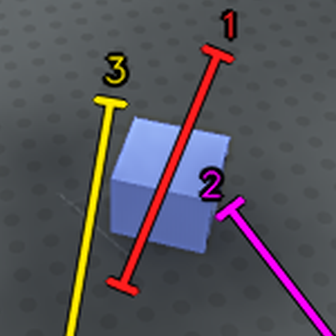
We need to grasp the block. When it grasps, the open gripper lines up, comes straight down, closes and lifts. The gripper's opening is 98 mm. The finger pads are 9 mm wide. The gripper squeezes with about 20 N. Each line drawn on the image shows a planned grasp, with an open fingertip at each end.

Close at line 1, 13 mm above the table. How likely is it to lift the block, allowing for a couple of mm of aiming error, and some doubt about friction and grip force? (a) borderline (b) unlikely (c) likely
c
